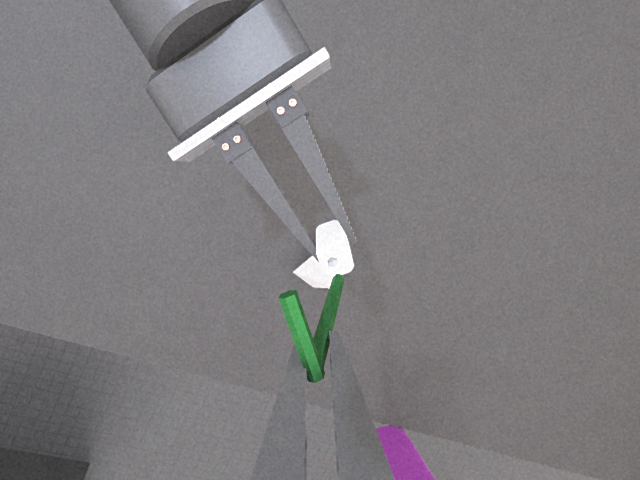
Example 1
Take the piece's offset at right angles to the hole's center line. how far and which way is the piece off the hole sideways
2.1 mm right
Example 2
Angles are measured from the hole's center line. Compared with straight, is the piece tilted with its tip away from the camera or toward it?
It's tilted with its tip away from the camera.
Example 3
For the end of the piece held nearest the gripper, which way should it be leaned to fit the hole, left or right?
right
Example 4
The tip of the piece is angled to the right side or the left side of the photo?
It is angled to the right side.
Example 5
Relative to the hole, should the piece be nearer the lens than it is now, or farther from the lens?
Nearer
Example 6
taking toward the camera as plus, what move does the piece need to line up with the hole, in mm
+1.1 mm
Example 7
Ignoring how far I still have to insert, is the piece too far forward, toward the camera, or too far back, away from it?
It's too far back.
